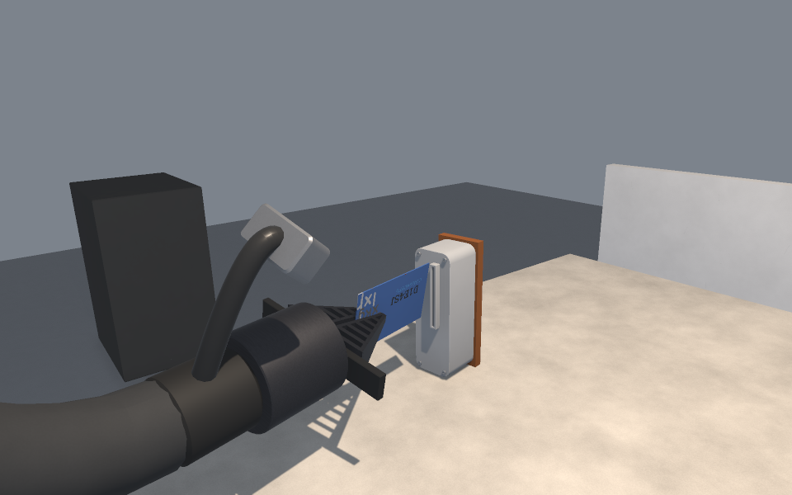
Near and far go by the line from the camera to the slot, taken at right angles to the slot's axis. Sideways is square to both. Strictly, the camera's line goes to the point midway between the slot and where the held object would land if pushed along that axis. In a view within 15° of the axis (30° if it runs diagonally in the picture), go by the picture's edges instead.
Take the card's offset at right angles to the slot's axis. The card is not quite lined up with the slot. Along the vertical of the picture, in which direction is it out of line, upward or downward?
Upward

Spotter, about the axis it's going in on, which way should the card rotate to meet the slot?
Counterclockwise

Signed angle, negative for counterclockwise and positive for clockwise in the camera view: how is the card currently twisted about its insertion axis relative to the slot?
11°

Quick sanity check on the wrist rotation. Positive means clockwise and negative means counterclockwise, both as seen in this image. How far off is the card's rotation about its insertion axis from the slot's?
11°

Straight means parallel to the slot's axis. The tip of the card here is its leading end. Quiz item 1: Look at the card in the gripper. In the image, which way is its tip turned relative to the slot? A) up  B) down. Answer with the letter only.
A

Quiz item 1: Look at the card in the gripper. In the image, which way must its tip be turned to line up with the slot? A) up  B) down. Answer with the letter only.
B
